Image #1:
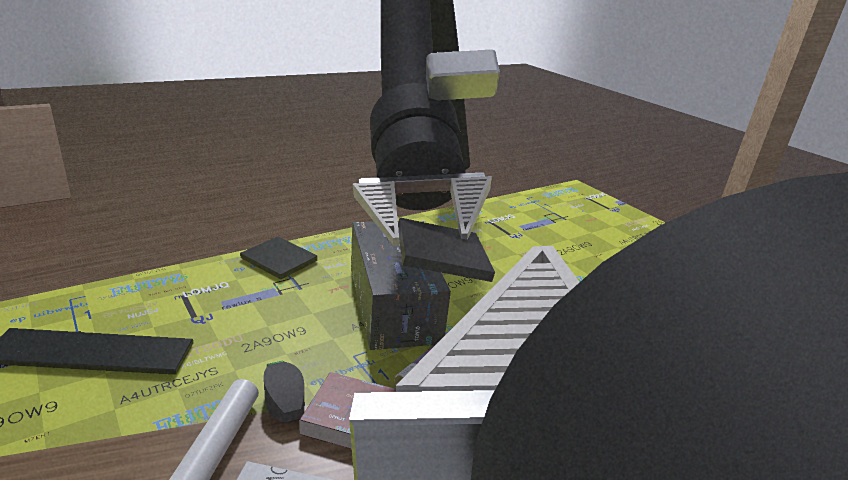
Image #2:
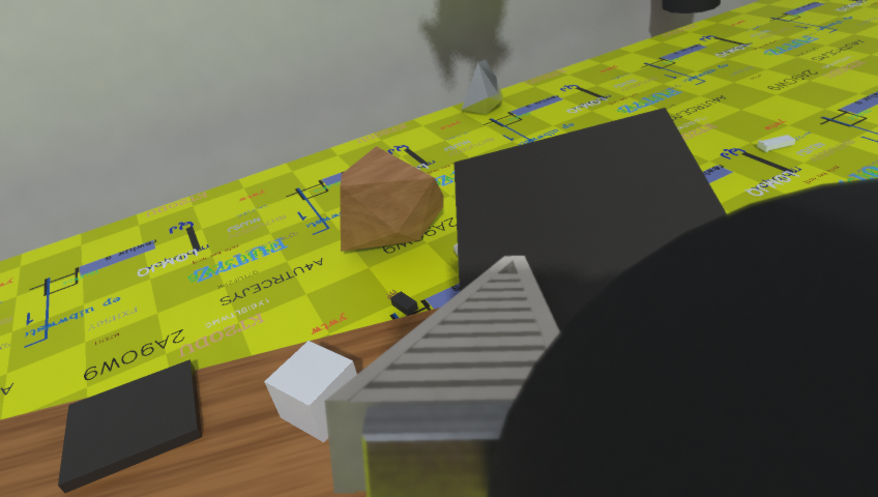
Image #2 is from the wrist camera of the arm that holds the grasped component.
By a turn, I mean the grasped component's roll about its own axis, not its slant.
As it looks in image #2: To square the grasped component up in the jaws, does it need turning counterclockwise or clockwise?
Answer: clockwise
